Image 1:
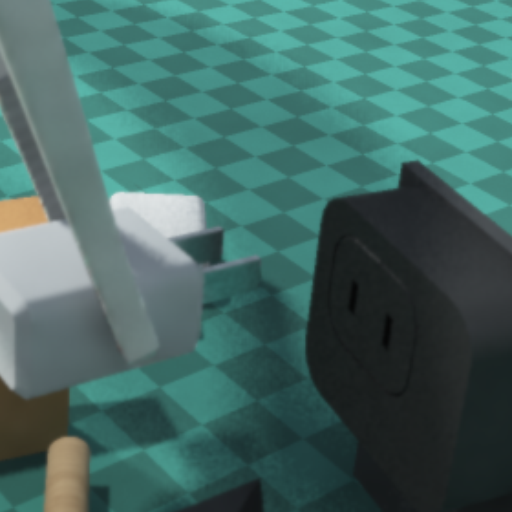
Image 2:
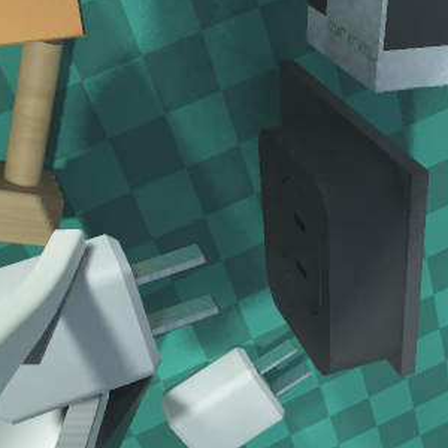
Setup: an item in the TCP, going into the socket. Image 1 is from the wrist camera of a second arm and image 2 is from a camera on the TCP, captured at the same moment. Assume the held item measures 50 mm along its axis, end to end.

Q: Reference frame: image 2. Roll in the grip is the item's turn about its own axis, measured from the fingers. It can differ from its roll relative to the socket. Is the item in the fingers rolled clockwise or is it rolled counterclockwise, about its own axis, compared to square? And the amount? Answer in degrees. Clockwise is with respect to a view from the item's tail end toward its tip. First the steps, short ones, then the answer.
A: Across its tip, its midline runs from [201, 249] to [216, 305]
Square in the fingers, that would run from [201, 249] to [216, 305]
So it's rolled about 0°
So: 0°
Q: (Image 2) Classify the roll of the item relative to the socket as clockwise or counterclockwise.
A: Counterclockwise
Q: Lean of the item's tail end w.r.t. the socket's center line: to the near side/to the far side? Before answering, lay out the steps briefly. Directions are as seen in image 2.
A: If it were straight, the item would be seen about 79° from end-on
It's seen about 82° from end-on
Its tail end leans 82 - 79 = 3° to the far side, so its tip points to the near side
So: Far side
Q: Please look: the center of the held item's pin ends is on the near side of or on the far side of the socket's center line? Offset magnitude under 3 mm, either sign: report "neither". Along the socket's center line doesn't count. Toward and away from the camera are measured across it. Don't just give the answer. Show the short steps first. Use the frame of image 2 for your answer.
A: Image 2: tip at [209, 278], socket at [300, 246]
Image 1: tip at [240, 256], socket at [369, 314]
Let g be the gap along the axis, d the offset away from image 2's camera, and s the offset downward in image 2
s ≈ 2.3 mm
In image 2 it looks 20.6 mm out along the axis: 0.95 g + 0.3 d = 20.6
In image 1 it looks -15.0 mm across the axis (down is positive): 0.99 d + 0.11 s = -15.0
Solving: g = 26.5 mm, d = -15.4 mm
So: Near side
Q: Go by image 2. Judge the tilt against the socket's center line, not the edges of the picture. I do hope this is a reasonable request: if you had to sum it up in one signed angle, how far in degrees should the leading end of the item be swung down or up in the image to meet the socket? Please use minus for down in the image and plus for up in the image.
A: -6°
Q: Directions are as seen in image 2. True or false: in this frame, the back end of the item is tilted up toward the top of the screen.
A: False
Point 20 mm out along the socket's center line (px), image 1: [279, 333]
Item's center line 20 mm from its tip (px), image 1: [145, 280]
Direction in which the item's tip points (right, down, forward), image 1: [0.84, -0.14, 0.52]
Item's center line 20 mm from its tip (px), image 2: [119, 308]
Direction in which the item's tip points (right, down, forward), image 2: [0.92, -0.34, 0.20]
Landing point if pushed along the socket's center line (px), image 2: [323, 251]
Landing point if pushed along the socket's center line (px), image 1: [362, 235]
